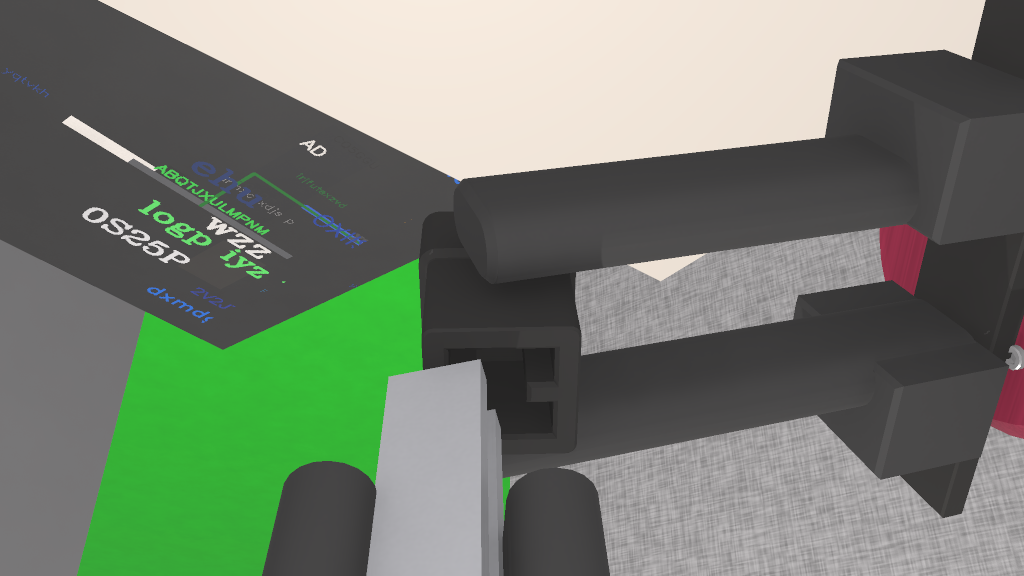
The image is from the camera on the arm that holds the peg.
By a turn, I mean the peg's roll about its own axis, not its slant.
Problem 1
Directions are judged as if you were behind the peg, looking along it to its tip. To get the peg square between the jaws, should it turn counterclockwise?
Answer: no
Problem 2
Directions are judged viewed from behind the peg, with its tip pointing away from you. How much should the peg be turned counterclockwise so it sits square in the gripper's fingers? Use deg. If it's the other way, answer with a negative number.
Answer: -16.2
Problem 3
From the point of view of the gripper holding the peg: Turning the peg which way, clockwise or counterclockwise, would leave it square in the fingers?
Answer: clockwise
